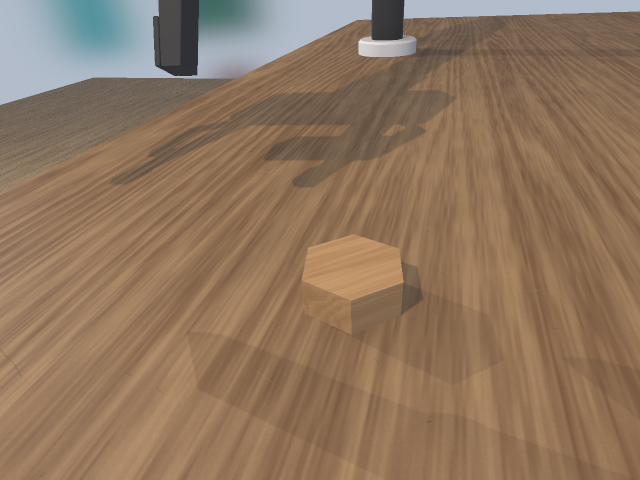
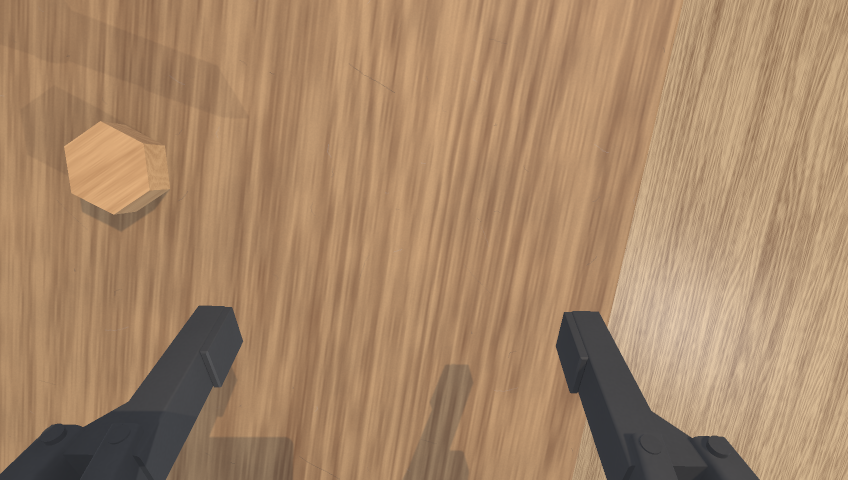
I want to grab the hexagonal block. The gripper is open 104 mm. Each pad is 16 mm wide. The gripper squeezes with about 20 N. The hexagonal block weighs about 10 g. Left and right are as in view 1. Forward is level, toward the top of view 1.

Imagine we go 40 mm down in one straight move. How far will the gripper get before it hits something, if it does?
All the way
